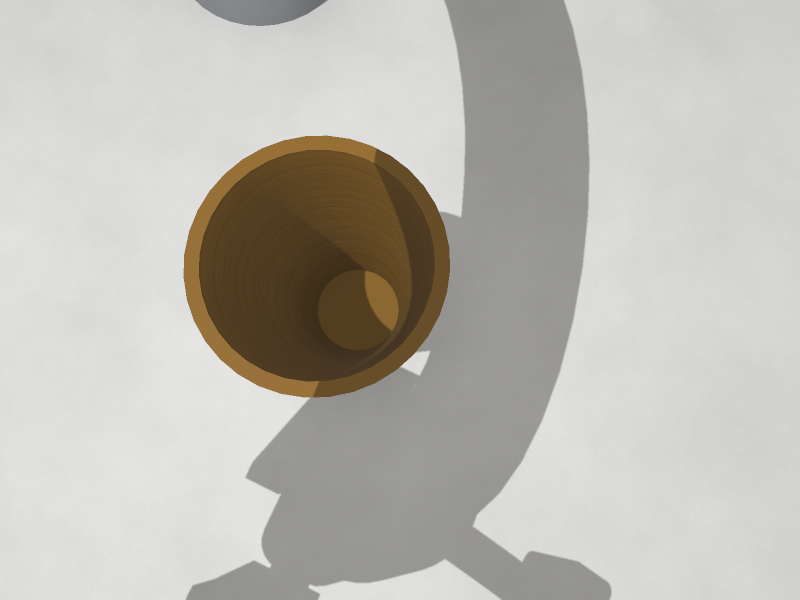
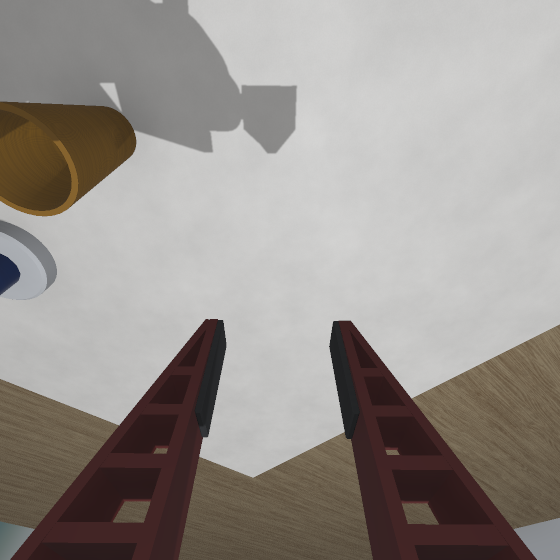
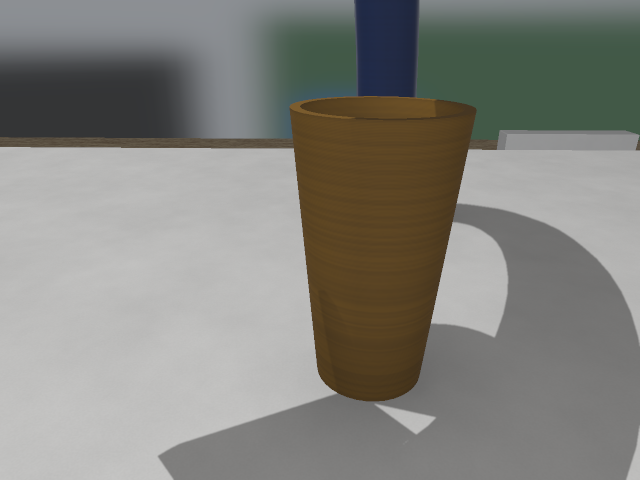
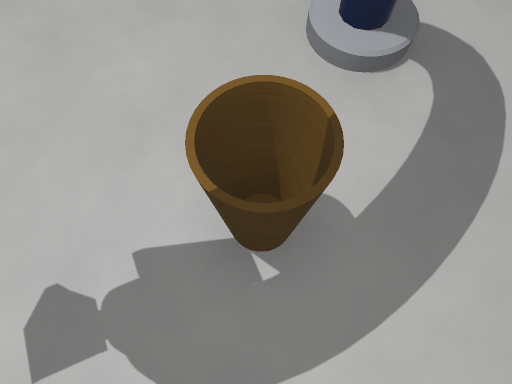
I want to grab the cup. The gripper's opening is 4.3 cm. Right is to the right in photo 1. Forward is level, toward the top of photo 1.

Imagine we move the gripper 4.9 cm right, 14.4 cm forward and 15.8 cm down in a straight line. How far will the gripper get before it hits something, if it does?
All the way
